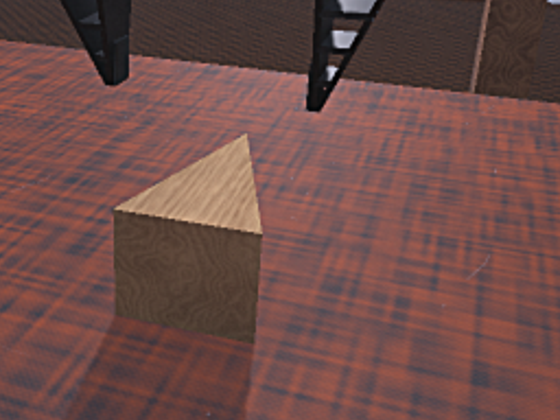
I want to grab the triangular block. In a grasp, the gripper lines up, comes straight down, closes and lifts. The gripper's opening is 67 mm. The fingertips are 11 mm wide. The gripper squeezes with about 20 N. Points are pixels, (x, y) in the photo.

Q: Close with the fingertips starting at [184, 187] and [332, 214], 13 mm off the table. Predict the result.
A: It's held firmly, and lifts cleanly.
